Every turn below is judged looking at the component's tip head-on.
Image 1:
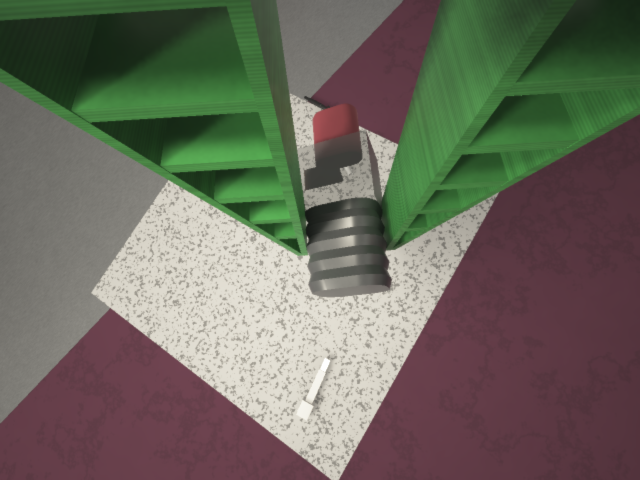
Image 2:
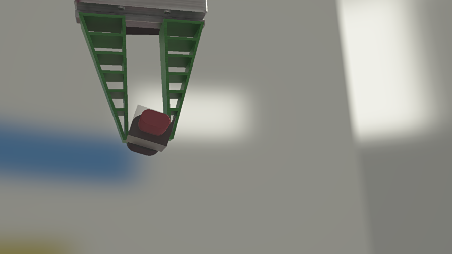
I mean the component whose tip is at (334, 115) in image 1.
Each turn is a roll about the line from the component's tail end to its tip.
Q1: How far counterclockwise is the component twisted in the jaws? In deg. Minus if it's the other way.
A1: -19
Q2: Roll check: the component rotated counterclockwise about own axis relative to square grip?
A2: No
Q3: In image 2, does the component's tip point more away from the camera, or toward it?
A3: Toward
